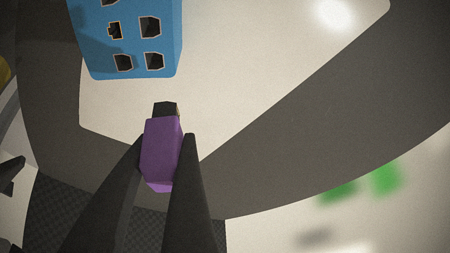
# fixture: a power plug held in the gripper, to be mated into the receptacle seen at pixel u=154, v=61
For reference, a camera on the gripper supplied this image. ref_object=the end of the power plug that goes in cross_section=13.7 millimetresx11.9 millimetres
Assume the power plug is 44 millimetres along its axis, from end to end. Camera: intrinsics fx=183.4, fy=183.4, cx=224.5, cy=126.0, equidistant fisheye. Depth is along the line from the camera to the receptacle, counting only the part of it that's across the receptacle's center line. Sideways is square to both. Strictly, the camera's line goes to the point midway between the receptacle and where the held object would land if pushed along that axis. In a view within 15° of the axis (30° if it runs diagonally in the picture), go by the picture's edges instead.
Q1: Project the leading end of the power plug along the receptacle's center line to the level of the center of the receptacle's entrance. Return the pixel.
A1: [177, 67]
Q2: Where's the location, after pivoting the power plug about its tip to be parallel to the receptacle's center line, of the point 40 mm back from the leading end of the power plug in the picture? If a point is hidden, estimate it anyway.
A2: [157, 179]
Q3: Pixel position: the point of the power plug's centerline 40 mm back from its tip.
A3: [163, 179]
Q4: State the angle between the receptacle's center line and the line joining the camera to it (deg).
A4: 36°
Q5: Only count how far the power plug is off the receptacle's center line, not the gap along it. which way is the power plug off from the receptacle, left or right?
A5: right
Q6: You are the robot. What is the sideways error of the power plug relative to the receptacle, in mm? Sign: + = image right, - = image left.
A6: +16.6 mm
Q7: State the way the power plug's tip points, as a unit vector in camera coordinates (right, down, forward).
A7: [-0.13, -0.79, 0.60]
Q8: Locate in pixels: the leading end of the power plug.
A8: [167, 109]
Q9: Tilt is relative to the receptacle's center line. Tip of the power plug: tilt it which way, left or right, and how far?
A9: 4° to the right
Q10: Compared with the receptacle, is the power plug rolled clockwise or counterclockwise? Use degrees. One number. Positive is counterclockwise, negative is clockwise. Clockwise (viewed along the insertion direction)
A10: 6
